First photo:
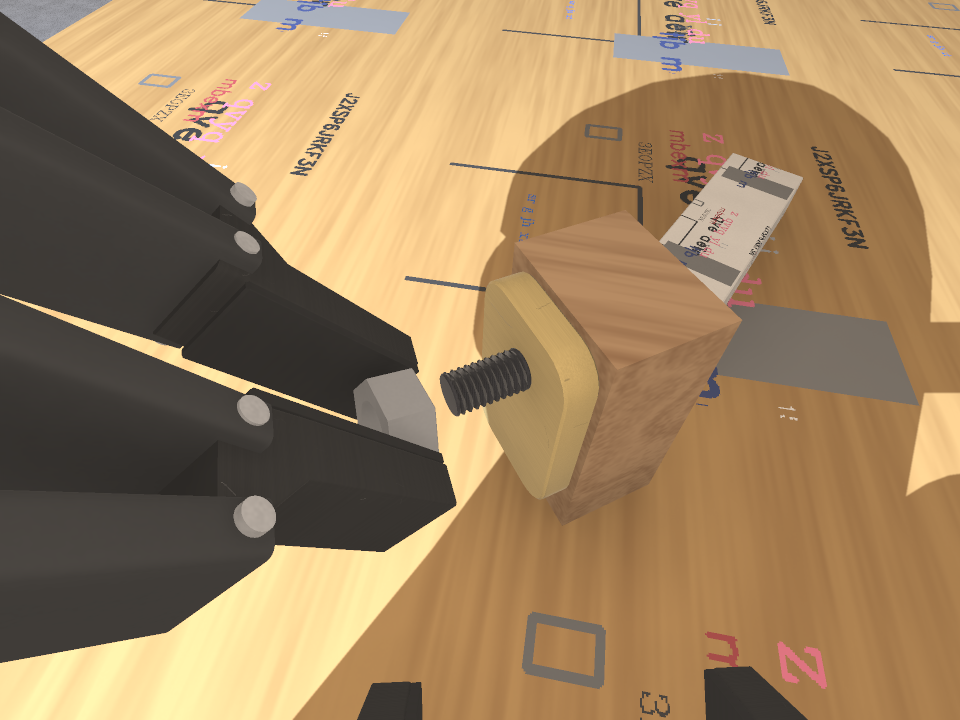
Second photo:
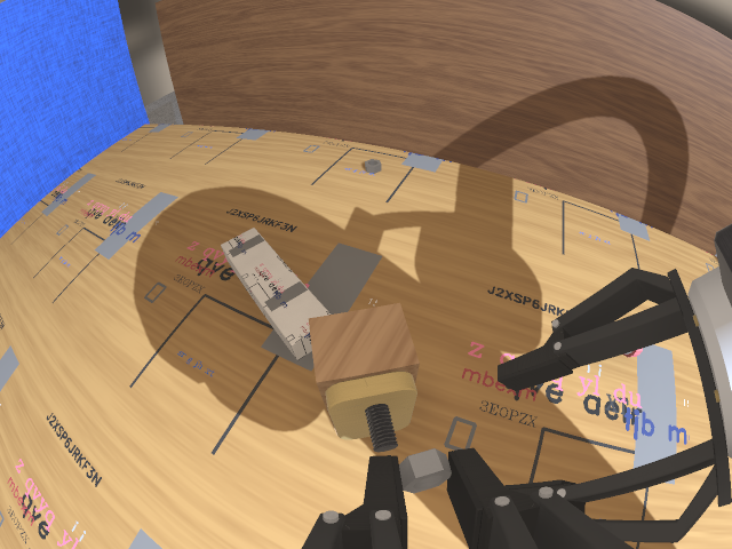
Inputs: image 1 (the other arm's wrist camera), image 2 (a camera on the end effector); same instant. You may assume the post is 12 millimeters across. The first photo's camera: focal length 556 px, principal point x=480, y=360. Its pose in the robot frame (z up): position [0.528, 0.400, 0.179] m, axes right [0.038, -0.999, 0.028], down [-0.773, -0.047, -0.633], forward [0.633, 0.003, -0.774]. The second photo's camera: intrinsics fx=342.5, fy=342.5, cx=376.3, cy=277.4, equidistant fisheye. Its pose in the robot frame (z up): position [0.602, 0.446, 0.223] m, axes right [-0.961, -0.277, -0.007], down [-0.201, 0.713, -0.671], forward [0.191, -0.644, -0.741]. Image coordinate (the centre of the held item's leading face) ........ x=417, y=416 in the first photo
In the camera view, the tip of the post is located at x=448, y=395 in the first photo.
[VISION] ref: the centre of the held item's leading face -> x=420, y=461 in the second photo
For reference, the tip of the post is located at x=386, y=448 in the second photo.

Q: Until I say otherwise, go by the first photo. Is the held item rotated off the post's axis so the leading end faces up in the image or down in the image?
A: down
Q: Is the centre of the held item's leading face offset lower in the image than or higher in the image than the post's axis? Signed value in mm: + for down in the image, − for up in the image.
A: 2.0
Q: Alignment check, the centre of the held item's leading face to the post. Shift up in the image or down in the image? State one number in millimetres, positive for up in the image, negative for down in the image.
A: 2.0
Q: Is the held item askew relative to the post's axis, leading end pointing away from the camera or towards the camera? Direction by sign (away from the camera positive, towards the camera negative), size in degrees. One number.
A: 11.8
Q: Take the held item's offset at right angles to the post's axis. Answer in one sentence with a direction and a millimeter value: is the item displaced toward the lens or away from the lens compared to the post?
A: It is displaced 17.9 mm toward the lens.
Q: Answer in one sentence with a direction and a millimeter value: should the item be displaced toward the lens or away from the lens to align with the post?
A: It should be displaced 17.9 mm away from the lens.
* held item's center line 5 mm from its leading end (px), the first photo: x=395, y=422
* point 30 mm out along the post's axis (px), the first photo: x=331, y=439
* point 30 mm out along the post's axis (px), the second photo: x=401, y=510
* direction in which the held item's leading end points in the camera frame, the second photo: [-0.24, -0.56, 0.80]
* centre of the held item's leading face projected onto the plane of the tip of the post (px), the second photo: x=413, y=435
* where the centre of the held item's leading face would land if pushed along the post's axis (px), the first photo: x=468, y=397
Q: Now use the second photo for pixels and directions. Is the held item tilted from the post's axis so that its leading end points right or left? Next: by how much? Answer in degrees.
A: 3.8° left
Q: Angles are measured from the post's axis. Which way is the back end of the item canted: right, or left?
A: It's canted right.
